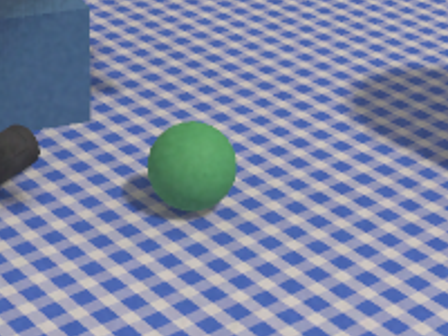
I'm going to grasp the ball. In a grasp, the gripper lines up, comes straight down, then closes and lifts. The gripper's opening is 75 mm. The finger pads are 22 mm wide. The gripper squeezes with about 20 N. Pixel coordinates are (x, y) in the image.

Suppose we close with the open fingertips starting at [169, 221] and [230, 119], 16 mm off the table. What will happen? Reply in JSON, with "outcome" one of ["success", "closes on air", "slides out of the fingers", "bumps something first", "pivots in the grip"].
{"outcome": "success"}
